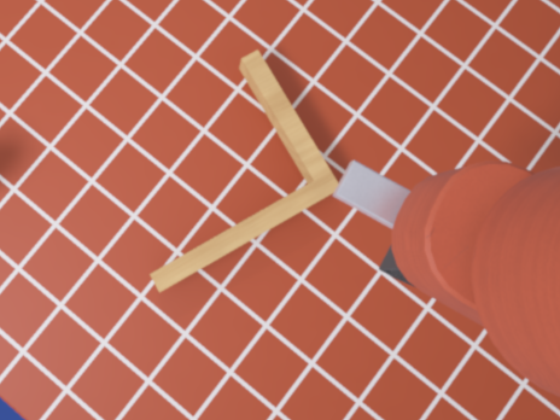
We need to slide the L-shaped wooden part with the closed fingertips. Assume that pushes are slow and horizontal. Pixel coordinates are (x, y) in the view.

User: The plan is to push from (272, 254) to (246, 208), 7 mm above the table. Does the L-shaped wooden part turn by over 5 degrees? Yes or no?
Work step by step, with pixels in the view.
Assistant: In the view, it goes mostly up.
The center of mass is at (261, 183).
The push's line passes left of the center of mass.
Pushing up, left of the center of mass, turns it clockwise.
Answer: Yes
